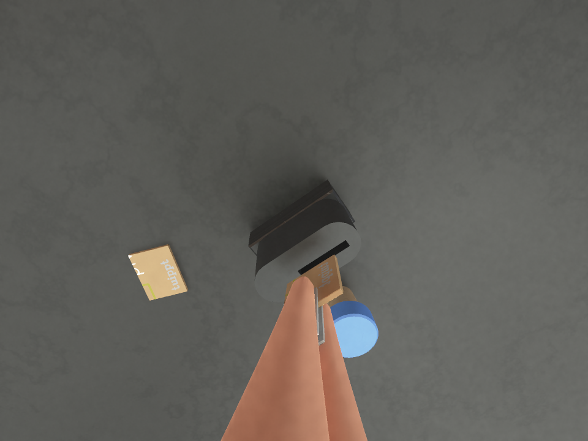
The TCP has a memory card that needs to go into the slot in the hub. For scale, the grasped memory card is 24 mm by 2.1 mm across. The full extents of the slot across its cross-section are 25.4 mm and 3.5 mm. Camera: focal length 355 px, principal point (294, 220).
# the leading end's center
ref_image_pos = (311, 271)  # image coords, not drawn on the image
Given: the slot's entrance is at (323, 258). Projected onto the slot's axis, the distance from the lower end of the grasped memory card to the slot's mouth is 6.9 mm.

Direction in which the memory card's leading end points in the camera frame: [0.05, -0.26, 0.96]
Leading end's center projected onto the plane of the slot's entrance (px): (310, 263)
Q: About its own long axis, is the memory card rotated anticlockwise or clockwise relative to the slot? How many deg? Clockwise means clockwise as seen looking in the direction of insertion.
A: 0.0°
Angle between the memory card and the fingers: 0.0°
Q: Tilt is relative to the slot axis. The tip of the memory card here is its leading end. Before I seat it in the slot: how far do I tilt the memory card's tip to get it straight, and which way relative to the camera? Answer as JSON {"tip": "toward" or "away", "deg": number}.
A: {"tip": "toward", "deg": 7.7}
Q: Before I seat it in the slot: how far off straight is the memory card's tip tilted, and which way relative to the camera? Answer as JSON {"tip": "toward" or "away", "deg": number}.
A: {"tip": "away", "deg": 7.7}
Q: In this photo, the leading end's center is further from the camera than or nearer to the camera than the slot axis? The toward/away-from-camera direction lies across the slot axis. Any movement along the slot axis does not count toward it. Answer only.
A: Further
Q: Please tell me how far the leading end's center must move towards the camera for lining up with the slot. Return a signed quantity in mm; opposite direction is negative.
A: 0.8
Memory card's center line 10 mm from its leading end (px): (311, 281)
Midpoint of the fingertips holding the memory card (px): (311, 295)
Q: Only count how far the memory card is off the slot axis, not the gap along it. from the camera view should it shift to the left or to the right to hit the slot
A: to the right
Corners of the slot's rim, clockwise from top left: (297, 271), (345, 240), (349, 245), (301, 276)
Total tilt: 8.8°
